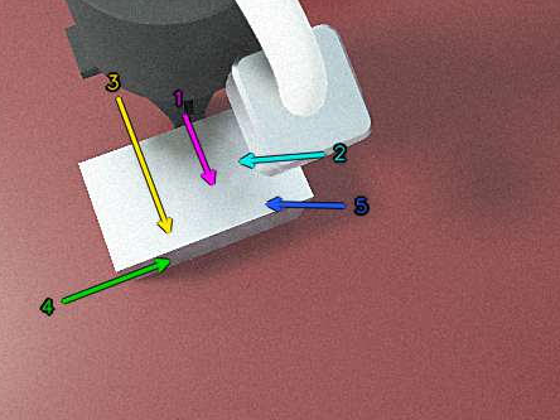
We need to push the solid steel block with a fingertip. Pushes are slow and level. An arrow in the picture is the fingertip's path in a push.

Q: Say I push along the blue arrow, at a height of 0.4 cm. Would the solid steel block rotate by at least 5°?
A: No
